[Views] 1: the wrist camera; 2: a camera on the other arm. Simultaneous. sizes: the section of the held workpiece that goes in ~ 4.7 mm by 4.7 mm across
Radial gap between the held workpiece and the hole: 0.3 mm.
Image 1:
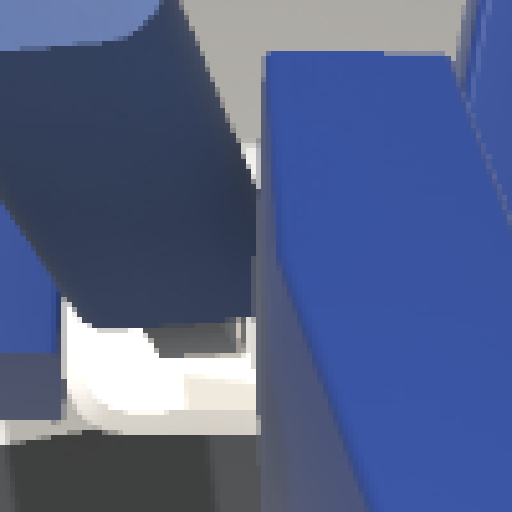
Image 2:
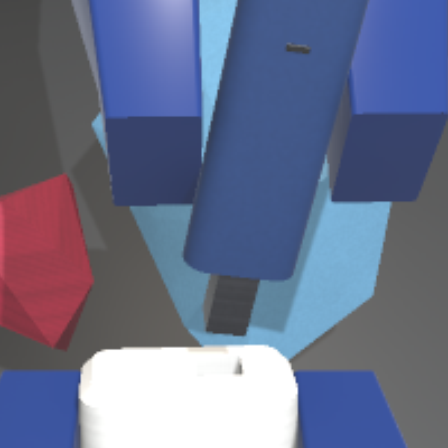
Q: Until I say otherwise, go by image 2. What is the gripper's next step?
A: Swing the held workpiece's tail end 11.4° left and 14.8° farther from the camera, pivoting on its tip. Turn it 2.4° clockwise, as seen from its tail end. Shift the held workpiece 1 mm left and 1 mm closer to the camera. Then push it straight in.

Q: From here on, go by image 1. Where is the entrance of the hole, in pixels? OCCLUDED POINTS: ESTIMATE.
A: (204, 312)

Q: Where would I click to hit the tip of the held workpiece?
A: (197, 317)

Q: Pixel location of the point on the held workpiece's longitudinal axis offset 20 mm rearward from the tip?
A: (140, 209)

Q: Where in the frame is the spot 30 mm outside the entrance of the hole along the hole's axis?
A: (222, 297)

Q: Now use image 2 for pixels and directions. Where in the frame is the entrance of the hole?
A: (218, 365)

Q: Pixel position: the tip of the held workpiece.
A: (223, 322)

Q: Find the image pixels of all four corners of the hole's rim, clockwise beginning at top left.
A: (194, 357), (239, 355), (243, 374), (197, 375)

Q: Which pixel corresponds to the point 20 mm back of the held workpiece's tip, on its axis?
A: (259, 176)

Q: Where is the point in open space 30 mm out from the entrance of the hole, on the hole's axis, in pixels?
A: (217, 115)

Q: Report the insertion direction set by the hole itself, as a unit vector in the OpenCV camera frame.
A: [0.01, 0.97, 0.25]

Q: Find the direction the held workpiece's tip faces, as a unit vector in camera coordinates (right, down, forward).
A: [-0.18, 0.86, 0.49]

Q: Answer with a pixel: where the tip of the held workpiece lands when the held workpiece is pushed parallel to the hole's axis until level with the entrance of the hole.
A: (223, 364)

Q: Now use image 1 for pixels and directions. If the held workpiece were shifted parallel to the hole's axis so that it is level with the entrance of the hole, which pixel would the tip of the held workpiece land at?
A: (195, 320)
